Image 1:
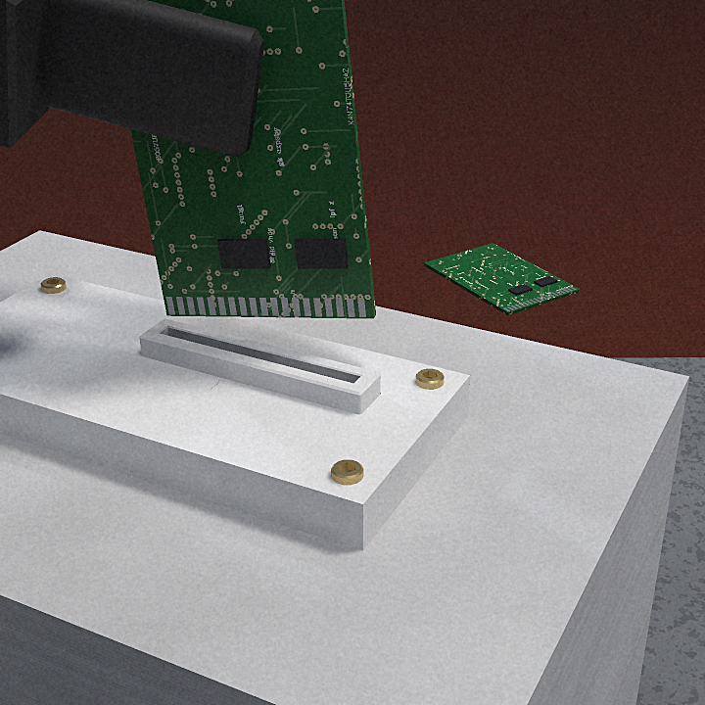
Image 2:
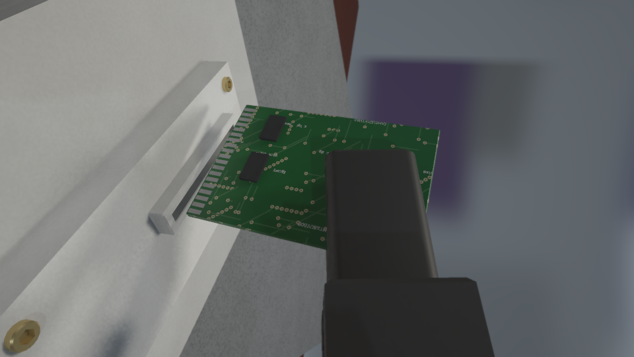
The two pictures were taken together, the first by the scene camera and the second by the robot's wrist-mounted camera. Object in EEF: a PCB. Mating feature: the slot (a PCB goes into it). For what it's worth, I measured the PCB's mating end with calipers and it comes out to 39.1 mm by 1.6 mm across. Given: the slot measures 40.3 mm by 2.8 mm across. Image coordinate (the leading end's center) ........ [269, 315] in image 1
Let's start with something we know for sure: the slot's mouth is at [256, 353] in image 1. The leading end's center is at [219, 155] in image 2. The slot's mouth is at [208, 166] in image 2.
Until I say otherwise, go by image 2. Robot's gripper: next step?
Swing the PCB's back end 4.5° toward the top of the picture and 3.9° further from the camera, pivoting on its leading end. Roll it 13.4° clockwise, as seen from its back end. Shift the PCB 3.6 mm toward the bottom of the picture and 3.4 mm further from the camera. Then push it straight in.
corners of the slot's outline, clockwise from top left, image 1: [158, 332], [167, 326], [360, 375], [353, 382]
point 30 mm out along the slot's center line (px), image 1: [247, 194]
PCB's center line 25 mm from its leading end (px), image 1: [249, 183]
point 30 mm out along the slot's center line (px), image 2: [305, 176]
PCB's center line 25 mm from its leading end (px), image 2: [301, 170]
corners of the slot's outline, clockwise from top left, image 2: [233, 124], [235, 130], [176, 221], [172, 214]
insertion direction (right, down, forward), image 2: [-0.97, -0.10, 0.22]
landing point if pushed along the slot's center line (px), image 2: [203, 153]
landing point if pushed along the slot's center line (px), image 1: [270, 341]

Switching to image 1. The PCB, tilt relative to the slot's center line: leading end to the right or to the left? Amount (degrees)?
5.3° right

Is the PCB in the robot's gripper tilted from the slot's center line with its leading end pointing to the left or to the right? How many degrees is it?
5.3° right
